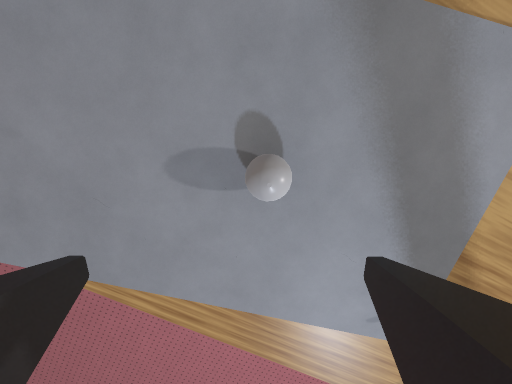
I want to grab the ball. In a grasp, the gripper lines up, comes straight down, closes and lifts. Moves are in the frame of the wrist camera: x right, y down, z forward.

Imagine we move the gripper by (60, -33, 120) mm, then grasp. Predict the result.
A finger hits the ball on the way in.

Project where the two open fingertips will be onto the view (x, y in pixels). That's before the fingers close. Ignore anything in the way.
(263, 180) and (382, 180)

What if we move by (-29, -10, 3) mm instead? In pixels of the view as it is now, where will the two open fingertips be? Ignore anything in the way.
(6, 232) and (274, 233)

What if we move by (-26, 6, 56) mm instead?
(103, 248) and (274, 248)
